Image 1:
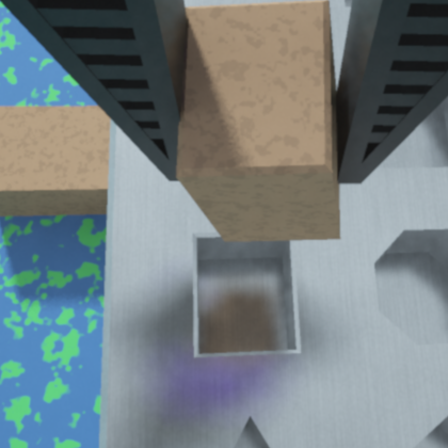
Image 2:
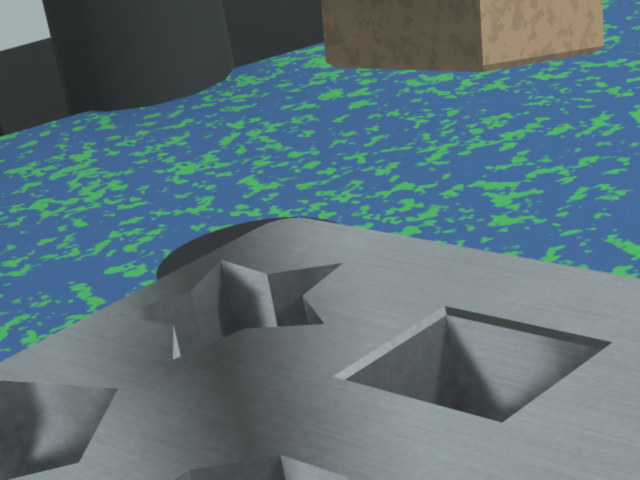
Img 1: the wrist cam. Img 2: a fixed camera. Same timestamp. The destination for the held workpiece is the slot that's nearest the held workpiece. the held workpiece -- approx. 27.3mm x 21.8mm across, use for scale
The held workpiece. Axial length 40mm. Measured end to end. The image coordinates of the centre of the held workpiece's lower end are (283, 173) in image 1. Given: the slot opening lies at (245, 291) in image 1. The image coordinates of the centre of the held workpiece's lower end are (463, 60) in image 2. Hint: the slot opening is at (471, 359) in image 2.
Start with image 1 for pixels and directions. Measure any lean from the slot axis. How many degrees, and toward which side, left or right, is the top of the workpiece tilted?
10 degrees, left

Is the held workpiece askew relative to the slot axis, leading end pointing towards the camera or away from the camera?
Away

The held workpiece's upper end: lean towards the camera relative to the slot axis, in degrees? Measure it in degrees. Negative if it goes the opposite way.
6

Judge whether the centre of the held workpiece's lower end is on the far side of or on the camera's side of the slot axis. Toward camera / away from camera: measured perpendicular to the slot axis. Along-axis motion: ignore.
Far side

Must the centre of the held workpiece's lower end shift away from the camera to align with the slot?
No

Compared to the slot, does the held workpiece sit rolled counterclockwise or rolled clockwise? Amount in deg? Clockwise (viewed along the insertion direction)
Clockwise, 3 degrees

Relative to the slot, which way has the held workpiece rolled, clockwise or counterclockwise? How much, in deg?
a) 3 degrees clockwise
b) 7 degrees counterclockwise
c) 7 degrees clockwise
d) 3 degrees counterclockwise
a
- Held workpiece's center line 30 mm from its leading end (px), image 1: (263, 110)
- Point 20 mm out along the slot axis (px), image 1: (249, 270)
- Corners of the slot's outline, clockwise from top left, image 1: (196, 236), (289, 233), (296, 349), (197, 353)
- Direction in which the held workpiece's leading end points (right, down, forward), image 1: [0.10, 0.31, 0.95]
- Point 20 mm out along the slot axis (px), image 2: (451, 231)
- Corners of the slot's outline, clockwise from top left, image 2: (341, 374), (445, 309), (603, 343), (500, 417)
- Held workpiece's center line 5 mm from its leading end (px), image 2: (460, 20)
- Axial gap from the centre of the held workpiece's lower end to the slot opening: 47.3 mm
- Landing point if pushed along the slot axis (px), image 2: (511, 393)
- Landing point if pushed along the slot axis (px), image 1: (266, 245)
